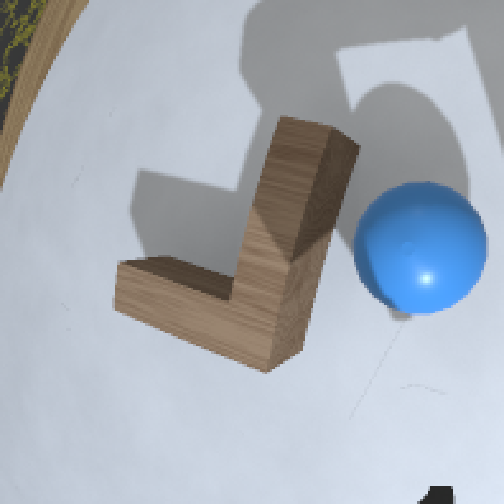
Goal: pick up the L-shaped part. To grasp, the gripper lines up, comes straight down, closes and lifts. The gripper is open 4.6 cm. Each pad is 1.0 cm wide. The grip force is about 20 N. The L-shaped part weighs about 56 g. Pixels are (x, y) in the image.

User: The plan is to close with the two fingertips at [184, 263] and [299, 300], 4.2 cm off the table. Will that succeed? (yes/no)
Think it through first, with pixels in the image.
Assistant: Way in: clear.
Between the pads: nothing. They close 0.9 cm short of it.
Answer: no
